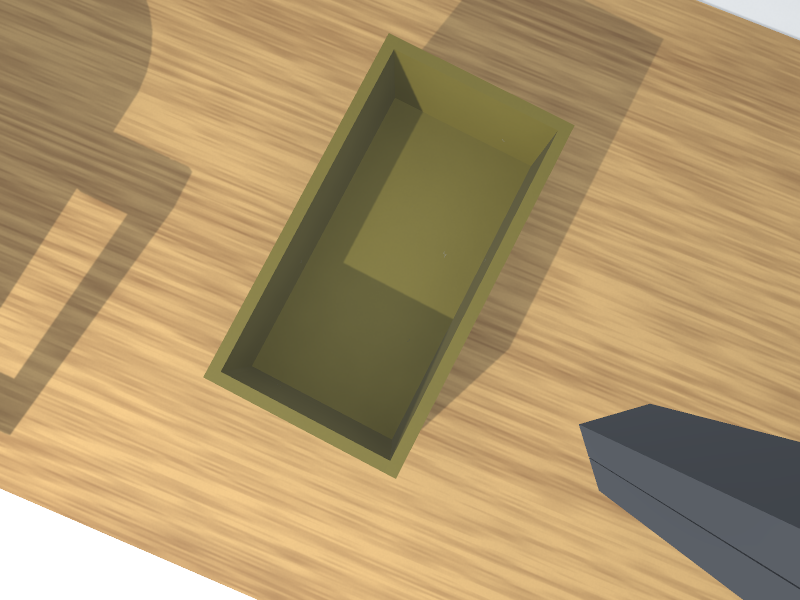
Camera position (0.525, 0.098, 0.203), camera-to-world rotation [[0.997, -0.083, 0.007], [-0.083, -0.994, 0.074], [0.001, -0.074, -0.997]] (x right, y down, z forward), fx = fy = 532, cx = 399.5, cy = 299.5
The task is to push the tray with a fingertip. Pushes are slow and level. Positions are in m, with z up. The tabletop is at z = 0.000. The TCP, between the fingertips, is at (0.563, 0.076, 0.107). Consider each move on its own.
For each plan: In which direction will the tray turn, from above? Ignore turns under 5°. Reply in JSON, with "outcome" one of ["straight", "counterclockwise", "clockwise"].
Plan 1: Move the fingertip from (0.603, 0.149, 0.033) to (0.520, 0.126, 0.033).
{"outcome": "counterclockwise"}
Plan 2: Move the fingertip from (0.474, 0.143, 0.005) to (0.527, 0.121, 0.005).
{"outcome": "counterclockwise"}
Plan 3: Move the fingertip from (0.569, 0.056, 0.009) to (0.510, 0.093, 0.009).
{"outcome": "clockwise"}
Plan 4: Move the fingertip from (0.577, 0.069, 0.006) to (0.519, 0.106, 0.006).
{"outcome": "clockwise"}
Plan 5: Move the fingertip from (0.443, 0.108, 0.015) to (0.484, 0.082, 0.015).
{"outcome": "counterclockwise"}
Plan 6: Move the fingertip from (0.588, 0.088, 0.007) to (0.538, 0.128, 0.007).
{"outcome": "counterclockwise"}
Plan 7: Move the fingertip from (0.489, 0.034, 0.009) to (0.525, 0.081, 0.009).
{"outcome": "counterclockwise"}
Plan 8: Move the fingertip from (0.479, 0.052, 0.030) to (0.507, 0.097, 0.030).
{"outcome": "straight"}
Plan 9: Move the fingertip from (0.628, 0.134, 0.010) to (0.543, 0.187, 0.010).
{"outcome": "counterclockwise"}
